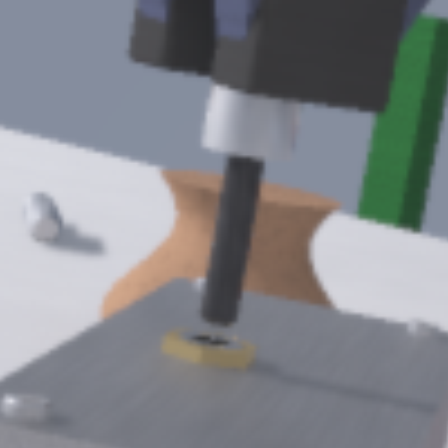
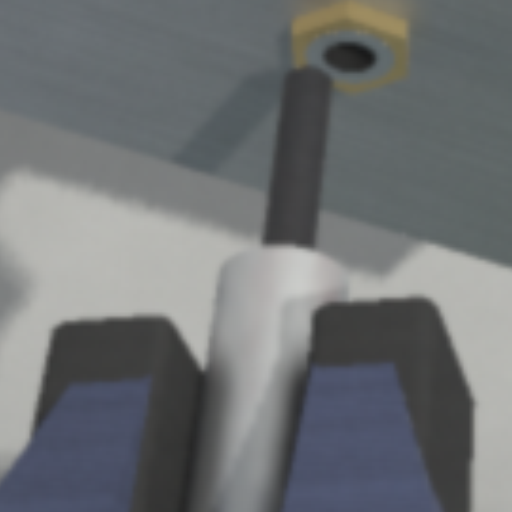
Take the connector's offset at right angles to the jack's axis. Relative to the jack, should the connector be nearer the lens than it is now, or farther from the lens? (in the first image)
Farther
